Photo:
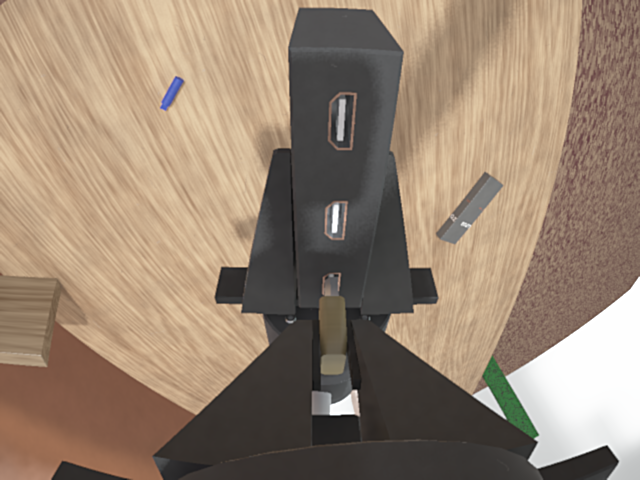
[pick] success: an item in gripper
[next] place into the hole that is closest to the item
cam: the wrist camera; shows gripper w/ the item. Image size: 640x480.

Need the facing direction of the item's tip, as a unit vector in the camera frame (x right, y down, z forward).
[-0.01, -0.74, 0.68]
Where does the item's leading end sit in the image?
(330, 288)
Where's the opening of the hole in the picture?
(330, 285)
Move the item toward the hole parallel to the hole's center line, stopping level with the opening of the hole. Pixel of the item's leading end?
(330, 285)
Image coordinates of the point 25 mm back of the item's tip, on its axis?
(332, 351)
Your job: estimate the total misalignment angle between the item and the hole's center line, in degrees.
0°
